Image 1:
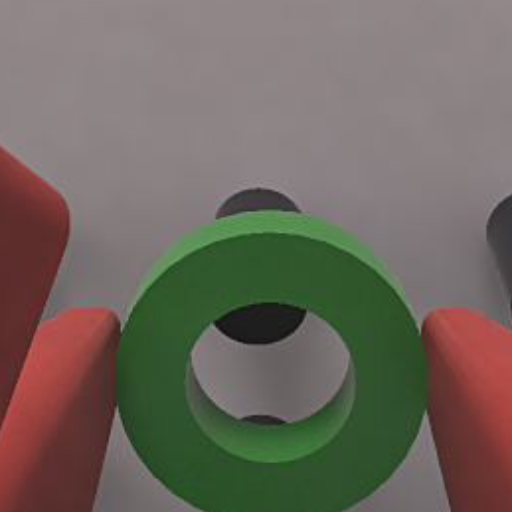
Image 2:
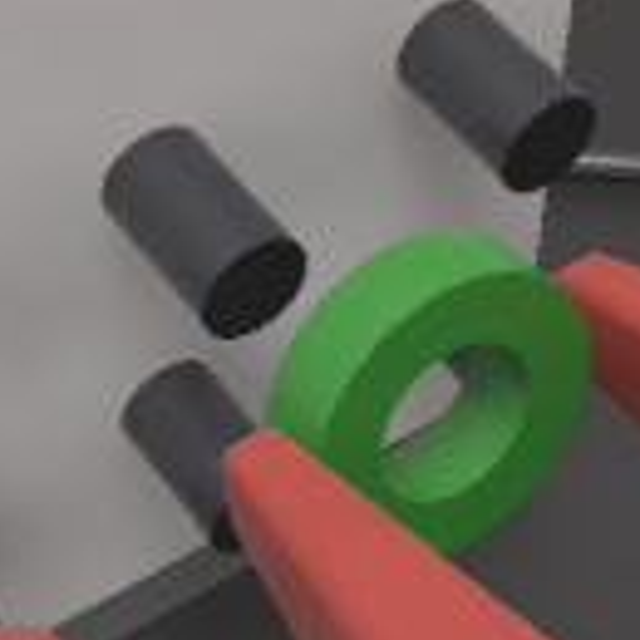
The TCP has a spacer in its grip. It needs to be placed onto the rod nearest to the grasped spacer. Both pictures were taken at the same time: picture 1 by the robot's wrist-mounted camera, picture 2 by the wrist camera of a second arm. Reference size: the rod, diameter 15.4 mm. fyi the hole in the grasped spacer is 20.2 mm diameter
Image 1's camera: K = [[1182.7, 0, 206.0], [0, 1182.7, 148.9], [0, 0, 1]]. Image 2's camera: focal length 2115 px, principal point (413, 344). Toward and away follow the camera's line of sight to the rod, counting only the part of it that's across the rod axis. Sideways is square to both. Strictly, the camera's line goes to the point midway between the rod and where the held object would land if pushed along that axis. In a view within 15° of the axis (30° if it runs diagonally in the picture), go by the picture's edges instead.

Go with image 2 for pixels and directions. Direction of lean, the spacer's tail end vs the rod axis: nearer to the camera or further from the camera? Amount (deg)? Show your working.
If it were straight, the spacer would be seen about 60° from end-on
It's seen about 50° from end-on
Its tail end leans 60 - 50 = 10° nearer to the camera, so its leading end points further from the camera
Answer: 10° nearer
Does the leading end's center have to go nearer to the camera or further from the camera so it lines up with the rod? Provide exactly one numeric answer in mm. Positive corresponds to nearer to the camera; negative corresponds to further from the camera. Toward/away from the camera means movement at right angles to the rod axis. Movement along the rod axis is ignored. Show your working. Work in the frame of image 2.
Image 2: leading end at (401, 376), rod at (255, 289)
Image 1: leading end at (270, 351), rod at (256, 301)
Let g be the gap along the axis, d the offset away from image 2's camera, and s the offset to the right in image 2
s ≈ 5.8 mm
In image 2 it looks 17.9 mm out along the axis: 0.83 g + 0.56 d - 0.01 s = 17.9
In image 1 it looks 1.9 mm across the axis (right is positive): 0.48 d + 0.88 s = 1.9
Solving: g = 26.1 mm, d = -6.7 mm
Answer: -6.7
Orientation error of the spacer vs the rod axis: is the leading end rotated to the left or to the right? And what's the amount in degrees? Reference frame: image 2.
6° left
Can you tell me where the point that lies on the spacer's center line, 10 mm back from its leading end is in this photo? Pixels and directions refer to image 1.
(270, 382)
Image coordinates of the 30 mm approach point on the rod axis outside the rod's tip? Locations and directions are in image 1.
(253, 424)
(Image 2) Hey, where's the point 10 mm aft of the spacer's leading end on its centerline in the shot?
(455, 421)
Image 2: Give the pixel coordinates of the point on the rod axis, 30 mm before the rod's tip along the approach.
(401, 453)
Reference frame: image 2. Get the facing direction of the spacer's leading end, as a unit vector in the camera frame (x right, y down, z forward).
[-0.59, -0.48, 0.65]
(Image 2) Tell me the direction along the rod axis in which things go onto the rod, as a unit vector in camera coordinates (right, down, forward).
[-0.59, -0.63, 0.50]
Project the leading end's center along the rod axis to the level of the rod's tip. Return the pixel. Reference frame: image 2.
(270, 233)
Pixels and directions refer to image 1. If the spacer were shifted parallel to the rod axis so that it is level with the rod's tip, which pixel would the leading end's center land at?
(271, 251)
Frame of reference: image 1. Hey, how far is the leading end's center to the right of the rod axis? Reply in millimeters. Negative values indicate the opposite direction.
2.0
